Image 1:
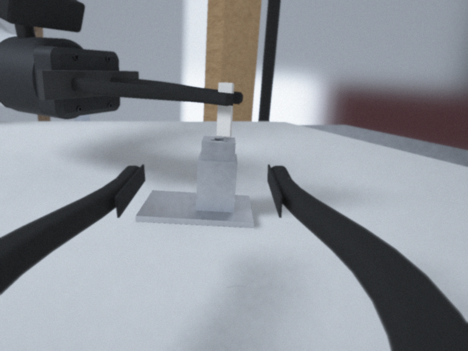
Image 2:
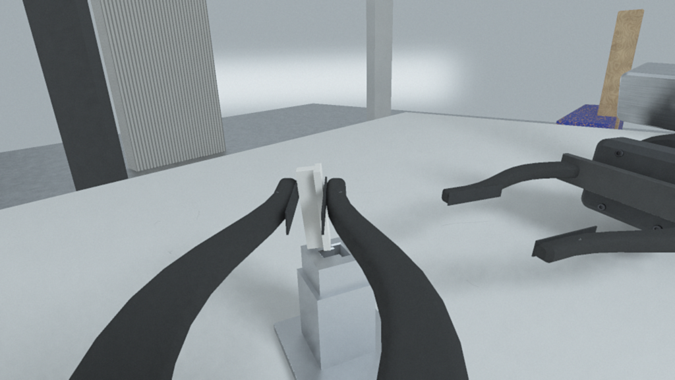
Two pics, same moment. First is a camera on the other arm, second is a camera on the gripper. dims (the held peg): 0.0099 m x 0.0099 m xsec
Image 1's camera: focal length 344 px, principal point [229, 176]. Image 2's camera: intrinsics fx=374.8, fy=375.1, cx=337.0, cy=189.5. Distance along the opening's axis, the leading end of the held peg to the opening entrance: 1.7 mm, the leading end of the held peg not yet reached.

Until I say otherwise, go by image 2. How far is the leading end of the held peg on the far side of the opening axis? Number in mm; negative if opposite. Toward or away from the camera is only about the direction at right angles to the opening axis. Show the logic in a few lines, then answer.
Image 2: bottom at [319, 245], opening at [333, 251]
Image 1: bottom at [225, 136], opening at [219, 139]
Let g be the gap along the axis, d the offset away from image 2's camera, and s the offset to the right in image 2
s ≈ -6.1 mm
In image 2 it looks 2.7 mm out along the axis: 0.87 g + 0.48 d + 0.01 s = 2.7
In image 1 it looks 4.7 mm across the axis (right is positive): 0.93 d - 0.37 s = 4.7
Solving: g = 1.7 mm, d = 2.6 mm
So: 2.6
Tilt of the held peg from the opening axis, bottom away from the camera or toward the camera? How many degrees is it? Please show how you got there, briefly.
Bottom at [319, 245]
30 mm back along its center line: [310, 181]
If it were straight, that would be at [315, 179]
The difference has a component of 1.1 px toward the camera
At about 0.77 px/mm, that's 1.1 / 0.77 = 1.4 mm
Its rear end leans asin(1.4 / 30) = 3° that way, so its bottom points away from the camera
So: Away, 3°
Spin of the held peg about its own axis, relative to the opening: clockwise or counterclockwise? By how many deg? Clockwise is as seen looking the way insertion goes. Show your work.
Across its bottom, its midline runs from [307, 246] to [330, 244]
Matched to the opening, that would run from [308, 248] to [329, 242]
So it's rolled about 24° clockwise
So: Clockwise, 24°
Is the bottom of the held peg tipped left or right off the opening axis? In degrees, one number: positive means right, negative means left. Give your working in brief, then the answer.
Bottom at [319, 245]
30 mm back along its center line: [310, 181]
If it were straight, that would be at [315, 179]
The difference has a component of 5.7 px left
At about 2.48 px/mm, that's 5.7 / 2.48 = 2.3 mm
Its rear end leans asin(2.3 / 30) = 4° that way, so its bottom points right
So: 4
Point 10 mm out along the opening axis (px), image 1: [219, 124]
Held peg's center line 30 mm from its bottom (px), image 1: [227, 91]
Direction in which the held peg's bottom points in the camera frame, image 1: [-0.04, 0.98, 0.19]
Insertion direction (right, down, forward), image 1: [-0.06, 0.96, 0.28]
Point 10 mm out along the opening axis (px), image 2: [332, 230]
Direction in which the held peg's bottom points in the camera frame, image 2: [0.10, 0.92, 0.38]
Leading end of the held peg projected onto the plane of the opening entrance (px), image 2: [319, 249]
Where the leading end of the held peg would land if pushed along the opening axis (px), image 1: [225, 138]
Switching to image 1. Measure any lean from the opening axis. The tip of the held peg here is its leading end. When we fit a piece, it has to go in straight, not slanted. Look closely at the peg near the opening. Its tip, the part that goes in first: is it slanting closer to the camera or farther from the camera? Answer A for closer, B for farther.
A
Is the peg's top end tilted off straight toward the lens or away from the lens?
Away from the lens, 5 degrees.
